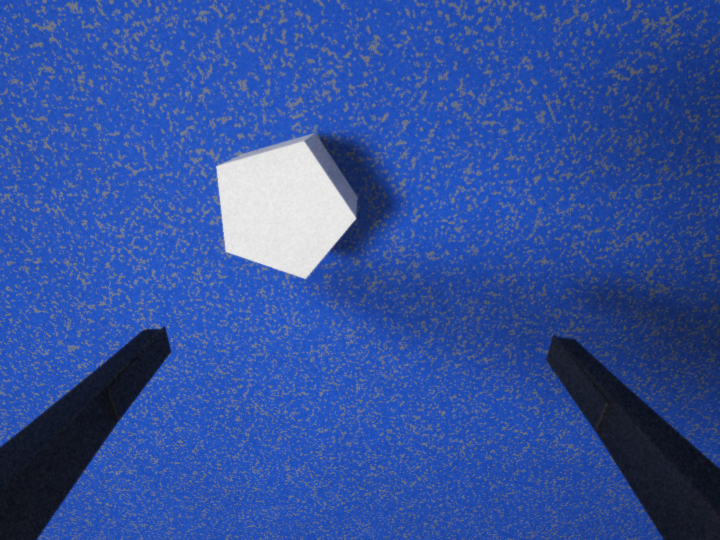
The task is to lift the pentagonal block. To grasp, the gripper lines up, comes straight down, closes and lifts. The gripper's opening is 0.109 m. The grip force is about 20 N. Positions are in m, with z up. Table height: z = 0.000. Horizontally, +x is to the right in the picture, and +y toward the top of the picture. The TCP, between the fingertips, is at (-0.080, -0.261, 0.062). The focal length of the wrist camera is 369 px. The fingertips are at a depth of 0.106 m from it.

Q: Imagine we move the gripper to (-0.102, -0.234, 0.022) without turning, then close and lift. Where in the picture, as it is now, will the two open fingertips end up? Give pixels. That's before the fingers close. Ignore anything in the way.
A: (142, 207) and (451, 214)

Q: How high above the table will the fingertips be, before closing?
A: 0.022 m

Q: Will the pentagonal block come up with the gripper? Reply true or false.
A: true

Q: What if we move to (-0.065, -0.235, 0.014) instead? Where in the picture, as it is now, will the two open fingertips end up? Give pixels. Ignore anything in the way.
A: (253, 205) and (544, 211)

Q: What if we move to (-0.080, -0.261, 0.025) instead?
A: (215, 281) and (504, 287)

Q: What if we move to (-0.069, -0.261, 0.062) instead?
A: (207, 339) and (588, 347)

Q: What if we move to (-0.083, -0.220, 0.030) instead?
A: (180, 171) and (522, 179)

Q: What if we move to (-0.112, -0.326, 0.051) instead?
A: (136, 459) and (416, 466)

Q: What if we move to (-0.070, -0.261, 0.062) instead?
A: (201, 339) and (582, 347)

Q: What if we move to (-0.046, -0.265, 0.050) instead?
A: (293, 327) and (634, 335)
